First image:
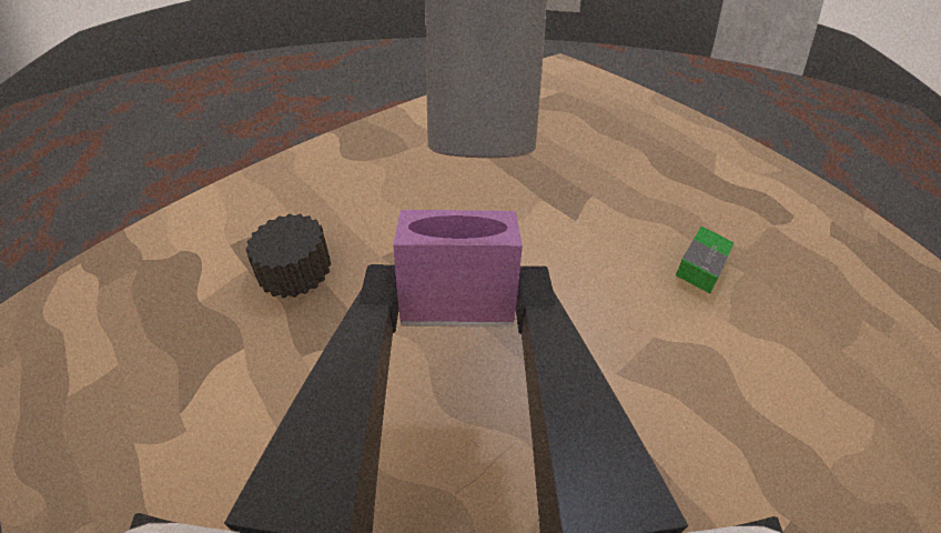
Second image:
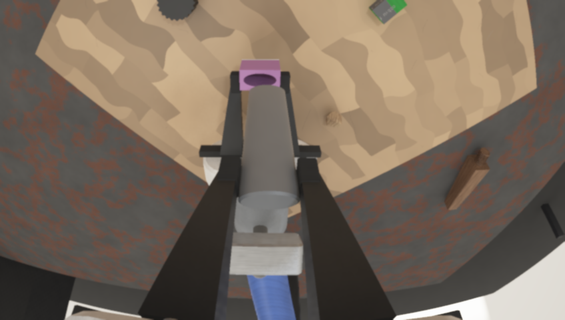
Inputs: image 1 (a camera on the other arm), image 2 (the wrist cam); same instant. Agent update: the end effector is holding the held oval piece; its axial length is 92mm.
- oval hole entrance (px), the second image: [259, 80]
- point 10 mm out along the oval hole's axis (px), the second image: [259, 86]
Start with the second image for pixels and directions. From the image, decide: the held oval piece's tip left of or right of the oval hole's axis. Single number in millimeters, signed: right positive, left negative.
+4.7
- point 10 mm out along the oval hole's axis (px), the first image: [458, 186]
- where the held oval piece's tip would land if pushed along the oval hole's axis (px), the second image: [266, 80]
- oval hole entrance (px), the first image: [457, 226]
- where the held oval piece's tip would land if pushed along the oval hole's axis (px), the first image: [479, 226]
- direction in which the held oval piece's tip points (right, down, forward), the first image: [-0.01, 0.81, 0.59]
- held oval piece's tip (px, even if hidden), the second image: [267, 91]
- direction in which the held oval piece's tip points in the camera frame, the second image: [-0.04, -0.61, 0.79]
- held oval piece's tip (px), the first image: [481, 150]
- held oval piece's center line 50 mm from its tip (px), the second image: [267, 135]
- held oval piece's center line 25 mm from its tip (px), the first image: [485, 28]
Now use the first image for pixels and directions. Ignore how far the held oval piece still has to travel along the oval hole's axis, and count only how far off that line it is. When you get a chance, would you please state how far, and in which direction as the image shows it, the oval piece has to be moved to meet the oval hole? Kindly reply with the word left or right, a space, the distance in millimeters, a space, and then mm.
left 4.7 mm
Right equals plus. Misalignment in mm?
4.7 mm
